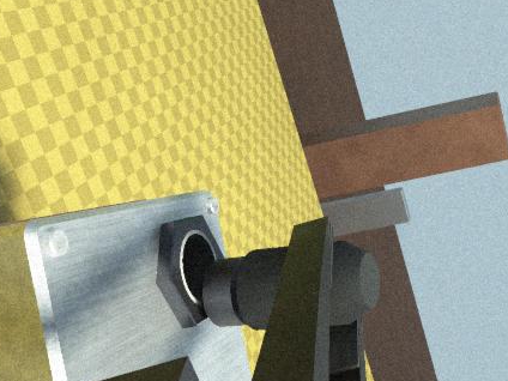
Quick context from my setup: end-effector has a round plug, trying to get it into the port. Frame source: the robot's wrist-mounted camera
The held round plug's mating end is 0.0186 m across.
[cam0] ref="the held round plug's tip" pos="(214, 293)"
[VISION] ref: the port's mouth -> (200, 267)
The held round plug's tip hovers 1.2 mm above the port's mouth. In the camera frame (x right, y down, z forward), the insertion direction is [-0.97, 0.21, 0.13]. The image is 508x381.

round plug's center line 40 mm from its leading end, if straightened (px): (351, 266)

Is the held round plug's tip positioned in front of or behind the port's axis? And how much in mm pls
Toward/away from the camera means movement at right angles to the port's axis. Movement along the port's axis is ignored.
behind, 3.4 mm

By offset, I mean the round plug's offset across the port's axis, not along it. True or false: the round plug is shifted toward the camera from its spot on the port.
False

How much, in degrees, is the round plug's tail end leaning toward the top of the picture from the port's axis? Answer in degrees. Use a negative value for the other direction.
-5

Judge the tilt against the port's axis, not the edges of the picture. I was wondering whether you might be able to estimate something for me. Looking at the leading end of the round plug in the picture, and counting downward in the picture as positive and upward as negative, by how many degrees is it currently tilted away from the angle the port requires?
-5°
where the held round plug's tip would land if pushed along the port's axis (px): (210, 293)
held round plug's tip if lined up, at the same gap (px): (204, 266)
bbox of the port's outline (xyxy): [182, 233, 216, 302]

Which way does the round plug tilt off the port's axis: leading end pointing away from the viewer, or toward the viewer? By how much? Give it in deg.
away, 8°

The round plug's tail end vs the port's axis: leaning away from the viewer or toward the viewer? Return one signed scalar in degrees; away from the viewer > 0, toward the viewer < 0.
-8
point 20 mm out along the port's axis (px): (268, 254)

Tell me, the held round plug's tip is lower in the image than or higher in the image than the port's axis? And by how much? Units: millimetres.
lower, 7.6 mm

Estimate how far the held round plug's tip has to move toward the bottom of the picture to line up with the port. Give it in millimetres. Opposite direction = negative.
-7.6
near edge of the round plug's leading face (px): (200, 296)
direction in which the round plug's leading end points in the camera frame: [-0.95, 0.13, 0.28]
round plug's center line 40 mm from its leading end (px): (345, 281)
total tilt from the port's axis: 10°
